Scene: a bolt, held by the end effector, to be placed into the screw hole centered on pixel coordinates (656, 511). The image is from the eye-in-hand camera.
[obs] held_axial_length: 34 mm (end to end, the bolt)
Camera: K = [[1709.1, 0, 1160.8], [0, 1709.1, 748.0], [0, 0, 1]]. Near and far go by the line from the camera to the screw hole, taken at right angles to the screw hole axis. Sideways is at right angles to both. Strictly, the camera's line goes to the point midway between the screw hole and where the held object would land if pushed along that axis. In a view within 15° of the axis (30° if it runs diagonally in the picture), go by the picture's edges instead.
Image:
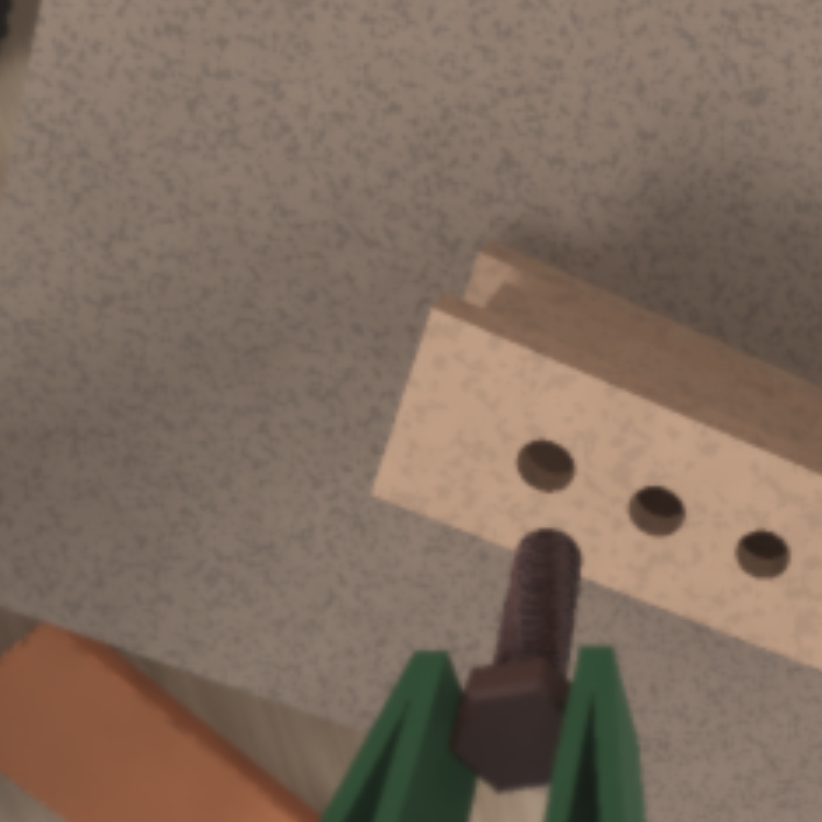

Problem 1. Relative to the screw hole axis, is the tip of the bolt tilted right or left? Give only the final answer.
left

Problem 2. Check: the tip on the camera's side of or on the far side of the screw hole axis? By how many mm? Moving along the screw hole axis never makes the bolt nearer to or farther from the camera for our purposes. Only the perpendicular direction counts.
camera's side, 7.0 mm

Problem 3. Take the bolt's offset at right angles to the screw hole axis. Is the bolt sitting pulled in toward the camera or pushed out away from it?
Pulled in toward the camera, 7.0 mm.

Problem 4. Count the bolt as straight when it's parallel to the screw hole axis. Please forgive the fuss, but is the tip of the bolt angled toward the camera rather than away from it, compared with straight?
No
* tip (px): (549,555)
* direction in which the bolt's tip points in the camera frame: [-0.23, -0.51, 0.83]
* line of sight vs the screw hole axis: 25.6°
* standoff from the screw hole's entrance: 32.3 mm
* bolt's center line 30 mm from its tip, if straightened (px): (473,719)
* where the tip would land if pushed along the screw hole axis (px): (608,428)
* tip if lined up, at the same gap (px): (607,647)
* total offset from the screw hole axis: 10.6 mm
